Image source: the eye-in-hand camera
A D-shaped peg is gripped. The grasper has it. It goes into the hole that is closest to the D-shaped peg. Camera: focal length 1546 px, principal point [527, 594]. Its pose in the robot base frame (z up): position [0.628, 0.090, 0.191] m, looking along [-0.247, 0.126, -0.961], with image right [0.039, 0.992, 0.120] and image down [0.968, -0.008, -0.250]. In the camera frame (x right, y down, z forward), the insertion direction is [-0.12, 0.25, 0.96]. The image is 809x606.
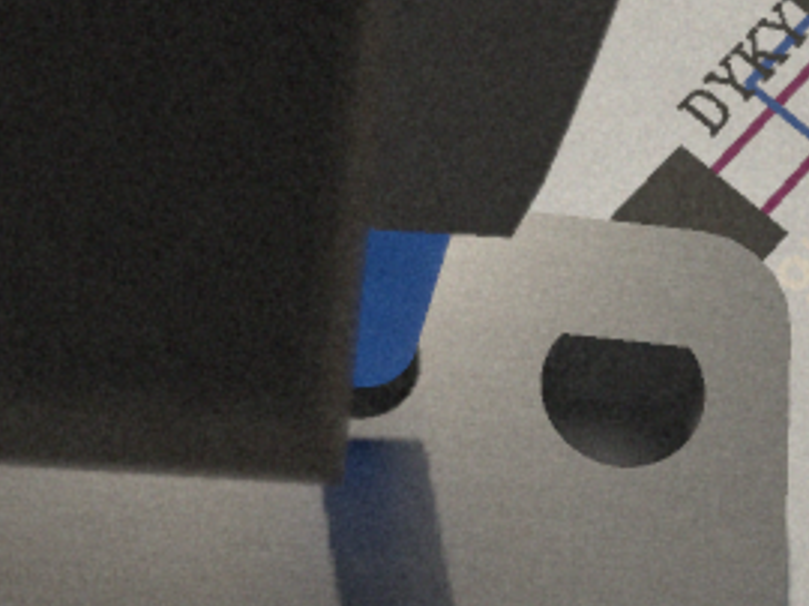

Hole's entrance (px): [357, 359]
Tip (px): [361, 332]
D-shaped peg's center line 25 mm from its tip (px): [378, 247]
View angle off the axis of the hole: 23°
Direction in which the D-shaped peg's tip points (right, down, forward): [-0.17, 0.15, 0.97]
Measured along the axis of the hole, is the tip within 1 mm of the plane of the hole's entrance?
No
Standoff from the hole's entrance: 10 mm
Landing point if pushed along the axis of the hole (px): [360, 369]
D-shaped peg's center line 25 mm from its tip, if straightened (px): [366, 223]
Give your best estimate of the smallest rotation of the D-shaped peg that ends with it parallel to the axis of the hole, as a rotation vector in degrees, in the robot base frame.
[2, -6, 0]
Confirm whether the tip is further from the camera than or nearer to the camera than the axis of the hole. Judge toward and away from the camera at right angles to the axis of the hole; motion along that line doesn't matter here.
Nearer
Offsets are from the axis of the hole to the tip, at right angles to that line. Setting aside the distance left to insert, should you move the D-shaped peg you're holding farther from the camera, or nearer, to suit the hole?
Farther
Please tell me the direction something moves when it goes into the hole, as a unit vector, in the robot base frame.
[0.00, 0.00, -1.00]
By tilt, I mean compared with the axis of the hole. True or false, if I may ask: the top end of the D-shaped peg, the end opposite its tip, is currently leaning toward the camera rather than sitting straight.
True
